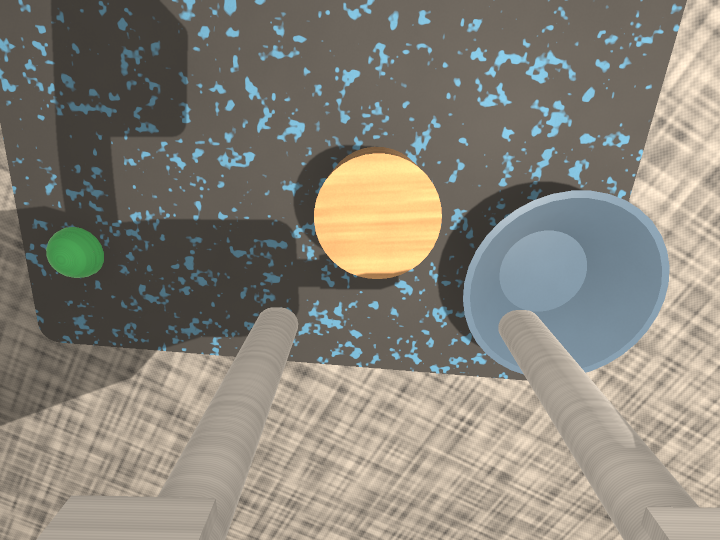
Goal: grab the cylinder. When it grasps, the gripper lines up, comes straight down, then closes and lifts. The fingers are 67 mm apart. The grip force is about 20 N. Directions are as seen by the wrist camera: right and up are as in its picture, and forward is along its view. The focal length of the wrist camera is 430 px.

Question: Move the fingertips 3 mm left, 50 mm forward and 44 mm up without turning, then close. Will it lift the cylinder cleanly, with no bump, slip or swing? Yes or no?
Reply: Yes

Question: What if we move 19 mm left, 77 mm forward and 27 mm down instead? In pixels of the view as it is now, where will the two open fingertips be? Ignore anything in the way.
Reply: (282, 358) and (412, 359)

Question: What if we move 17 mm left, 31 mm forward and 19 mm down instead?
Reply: (269, 360) and (432, 362)

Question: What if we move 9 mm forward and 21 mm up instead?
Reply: (301, 262) and (490, 263)

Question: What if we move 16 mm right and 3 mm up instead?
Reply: (347, 314) and (547, 316)

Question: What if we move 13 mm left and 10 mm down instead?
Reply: (260, 354) and (460, 356)

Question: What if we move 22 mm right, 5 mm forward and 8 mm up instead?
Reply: (363, 298) and (557, 300)
